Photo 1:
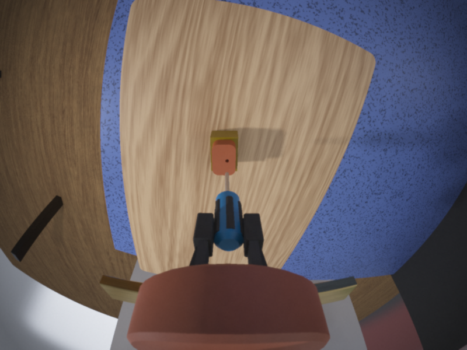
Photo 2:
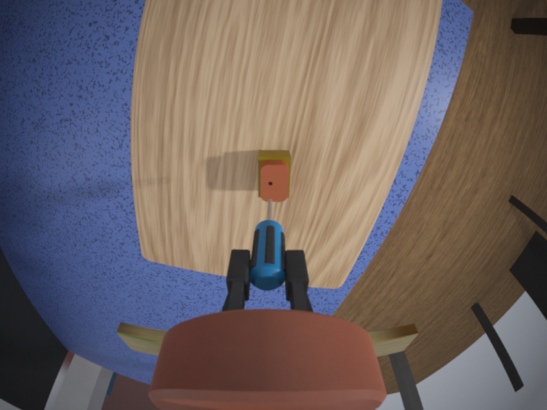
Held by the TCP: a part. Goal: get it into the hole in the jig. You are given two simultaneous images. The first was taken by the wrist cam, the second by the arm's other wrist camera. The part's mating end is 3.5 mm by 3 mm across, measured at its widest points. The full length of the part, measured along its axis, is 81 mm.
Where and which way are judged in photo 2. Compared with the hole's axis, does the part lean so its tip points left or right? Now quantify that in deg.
right, 1 degree
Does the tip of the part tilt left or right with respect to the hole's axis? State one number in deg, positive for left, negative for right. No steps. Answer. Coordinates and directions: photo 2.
-1
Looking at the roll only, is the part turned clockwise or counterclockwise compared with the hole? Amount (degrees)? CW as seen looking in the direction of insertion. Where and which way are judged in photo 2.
Unclear from this view: somewhere between 24 degrees clockwise and 40 degrees counterclockwise. I'd look again from closer, or from another side.
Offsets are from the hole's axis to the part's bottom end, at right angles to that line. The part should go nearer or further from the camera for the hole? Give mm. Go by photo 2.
Nearer, 1 mm.
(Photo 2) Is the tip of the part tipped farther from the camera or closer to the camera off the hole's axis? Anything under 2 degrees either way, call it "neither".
neither
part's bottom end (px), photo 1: (226, 173)
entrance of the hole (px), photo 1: (227, 161)
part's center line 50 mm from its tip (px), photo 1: (227, 209)
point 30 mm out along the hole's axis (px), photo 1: (226, 176)
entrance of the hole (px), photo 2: (270, 183)
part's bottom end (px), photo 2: (270, 200)
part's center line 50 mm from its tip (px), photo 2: (268, 242)
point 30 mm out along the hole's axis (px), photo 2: (270, 200)
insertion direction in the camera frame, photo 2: [-0.02, -0.49, 0.87]
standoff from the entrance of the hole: 0.027 m
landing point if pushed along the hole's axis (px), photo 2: (270, 185)
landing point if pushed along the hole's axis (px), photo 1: (227, 159)
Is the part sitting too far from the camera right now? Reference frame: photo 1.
No
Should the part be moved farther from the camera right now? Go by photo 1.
Yes
